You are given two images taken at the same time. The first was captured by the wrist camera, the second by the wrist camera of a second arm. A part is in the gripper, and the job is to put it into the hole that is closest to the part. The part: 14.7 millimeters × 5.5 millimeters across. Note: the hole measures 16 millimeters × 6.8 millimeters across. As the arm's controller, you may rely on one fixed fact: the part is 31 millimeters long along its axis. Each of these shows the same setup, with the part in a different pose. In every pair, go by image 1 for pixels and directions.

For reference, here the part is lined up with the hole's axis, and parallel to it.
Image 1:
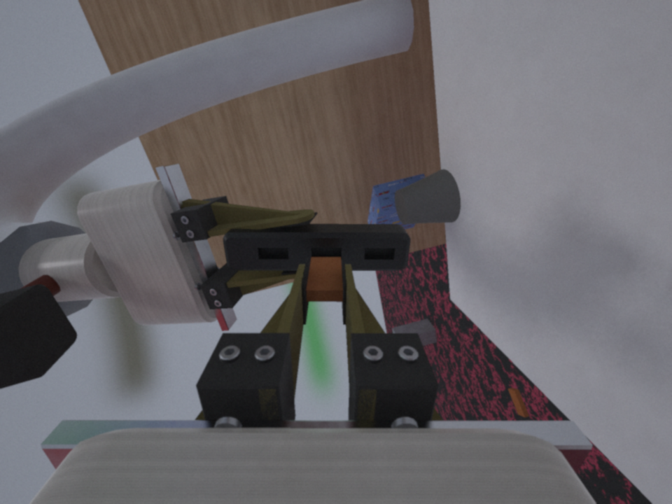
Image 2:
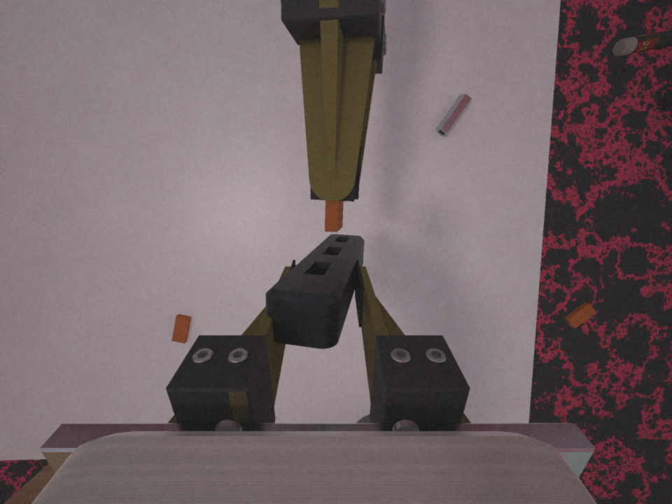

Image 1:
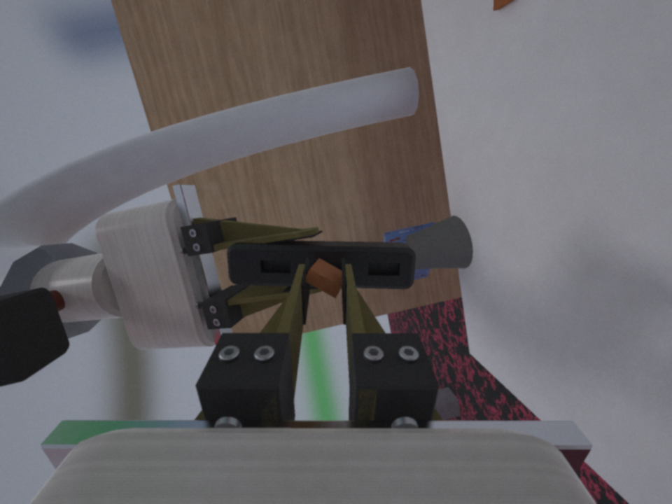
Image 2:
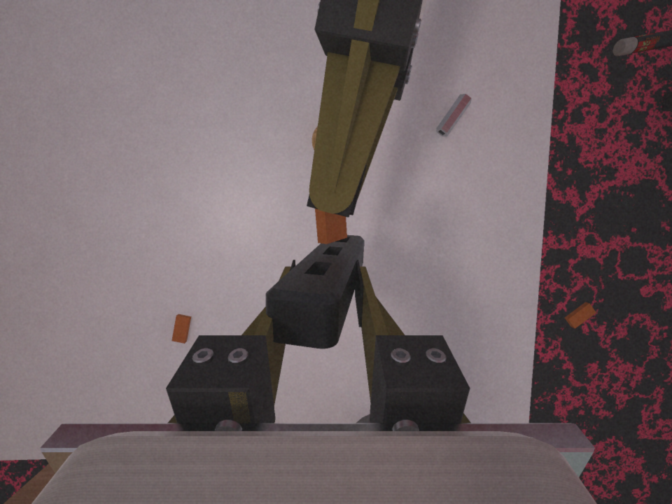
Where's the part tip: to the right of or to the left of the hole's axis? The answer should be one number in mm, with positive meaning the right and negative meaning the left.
0.3
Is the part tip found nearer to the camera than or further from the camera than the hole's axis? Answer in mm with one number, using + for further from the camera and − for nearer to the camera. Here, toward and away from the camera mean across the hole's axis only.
-0.4
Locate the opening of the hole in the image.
(329, 268)
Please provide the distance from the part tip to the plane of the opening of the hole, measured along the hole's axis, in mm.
4.8
